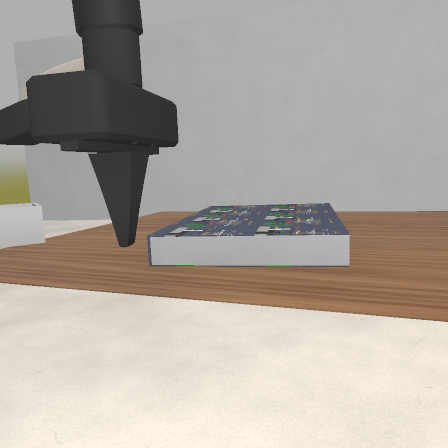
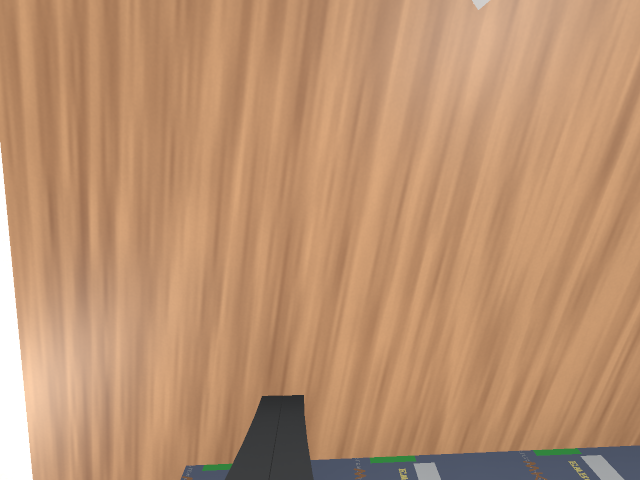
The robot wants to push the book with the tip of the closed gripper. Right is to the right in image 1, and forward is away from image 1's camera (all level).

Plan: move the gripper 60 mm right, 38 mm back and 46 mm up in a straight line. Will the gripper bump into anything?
No
